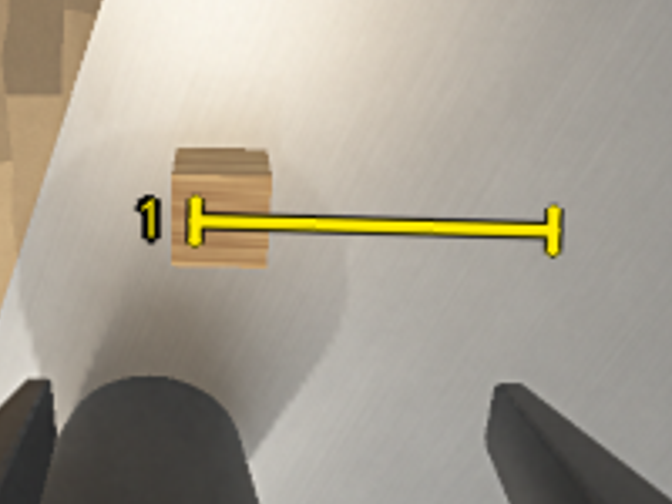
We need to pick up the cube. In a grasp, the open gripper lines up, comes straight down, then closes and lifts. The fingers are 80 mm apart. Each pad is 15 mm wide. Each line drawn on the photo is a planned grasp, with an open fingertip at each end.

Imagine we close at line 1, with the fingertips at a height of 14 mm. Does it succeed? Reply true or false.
false
